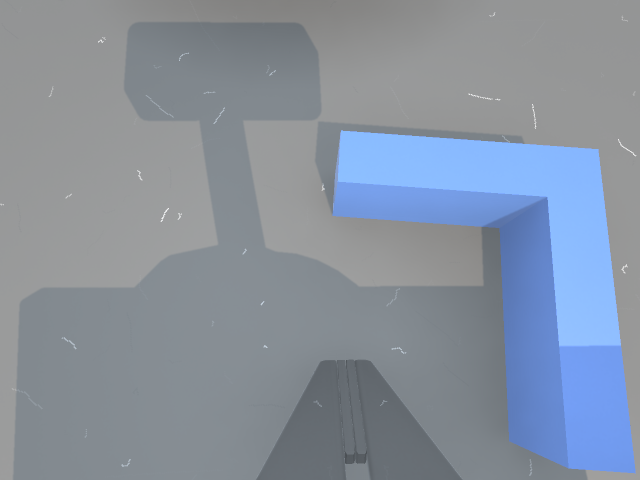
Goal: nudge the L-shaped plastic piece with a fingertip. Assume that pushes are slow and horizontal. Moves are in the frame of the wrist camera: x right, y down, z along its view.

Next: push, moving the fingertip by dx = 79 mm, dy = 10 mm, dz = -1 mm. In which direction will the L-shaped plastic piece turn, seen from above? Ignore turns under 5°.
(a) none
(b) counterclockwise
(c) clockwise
b
